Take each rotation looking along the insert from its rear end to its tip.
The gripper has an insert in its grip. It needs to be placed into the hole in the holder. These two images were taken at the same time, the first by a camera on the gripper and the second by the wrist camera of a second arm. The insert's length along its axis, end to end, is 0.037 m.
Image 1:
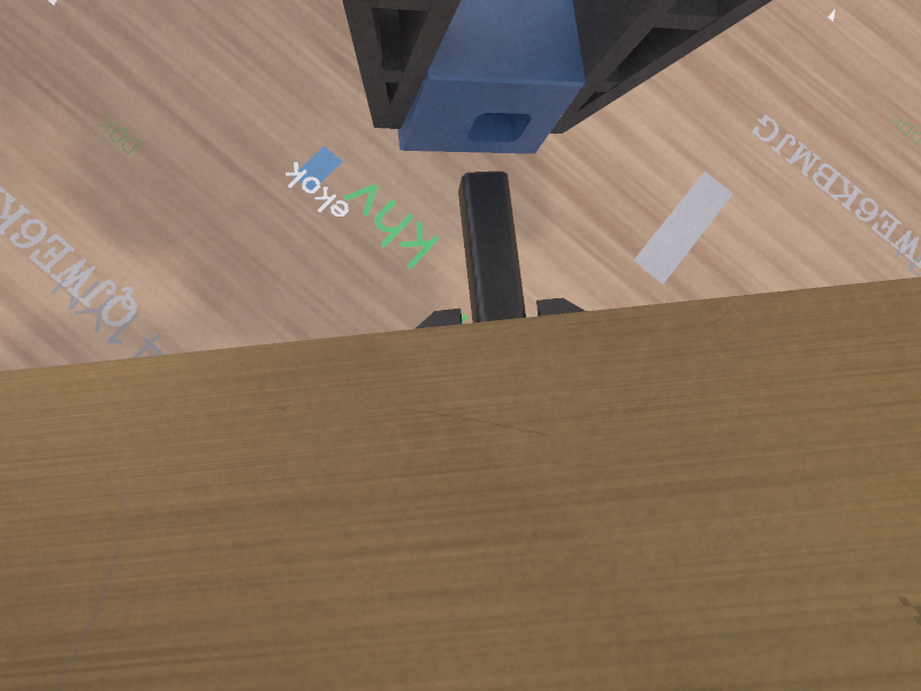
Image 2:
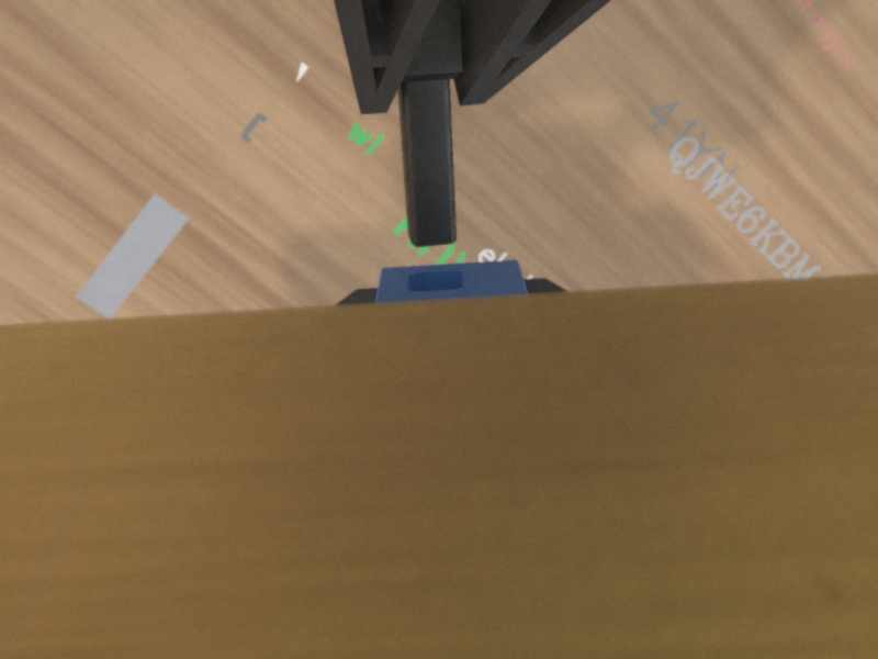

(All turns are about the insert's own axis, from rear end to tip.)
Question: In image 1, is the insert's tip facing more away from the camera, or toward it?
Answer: Away
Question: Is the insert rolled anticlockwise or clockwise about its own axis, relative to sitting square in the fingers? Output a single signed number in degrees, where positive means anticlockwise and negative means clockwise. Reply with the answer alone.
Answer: -11
